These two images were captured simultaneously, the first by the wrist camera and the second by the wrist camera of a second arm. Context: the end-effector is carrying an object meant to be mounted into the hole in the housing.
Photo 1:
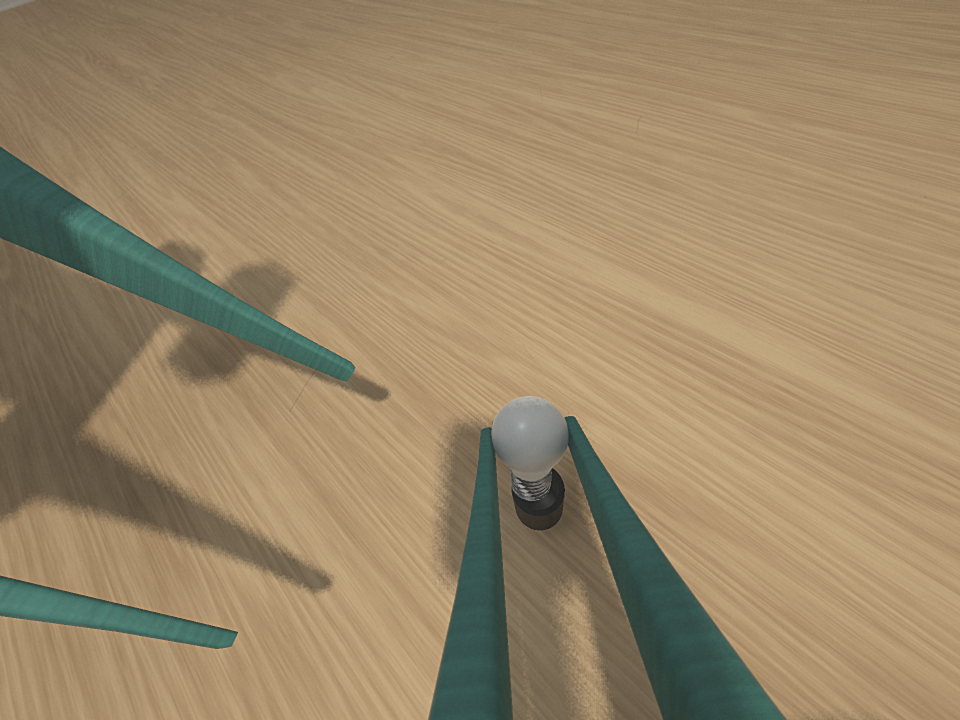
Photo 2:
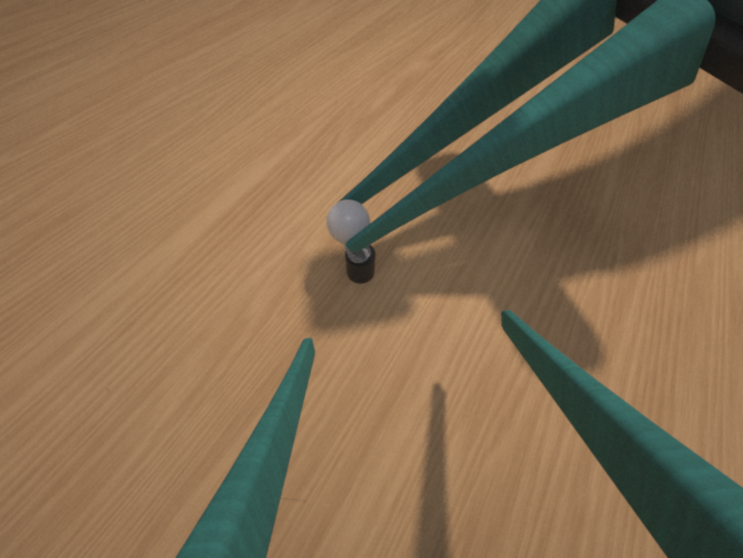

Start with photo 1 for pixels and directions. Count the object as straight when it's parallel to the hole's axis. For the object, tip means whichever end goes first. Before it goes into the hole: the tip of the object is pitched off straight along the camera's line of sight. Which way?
Toward the lens

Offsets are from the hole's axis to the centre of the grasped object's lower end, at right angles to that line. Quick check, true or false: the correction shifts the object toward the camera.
True

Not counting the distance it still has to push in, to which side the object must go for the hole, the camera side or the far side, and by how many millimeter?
To the camera side, 1 mm.

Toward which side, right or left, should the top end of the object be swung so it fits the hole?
left

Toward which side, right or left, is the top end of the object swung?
right

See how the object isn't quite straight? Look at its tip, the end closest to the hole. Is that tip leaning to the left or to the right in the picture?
Left

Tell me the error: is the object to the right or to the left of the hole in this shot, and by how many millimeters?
To the left, 2 millimeters

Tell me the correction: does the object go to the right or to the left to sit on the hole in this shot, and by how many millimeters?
To the right, 2 millimeters

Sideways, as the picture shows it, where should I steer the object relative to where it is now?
Further right
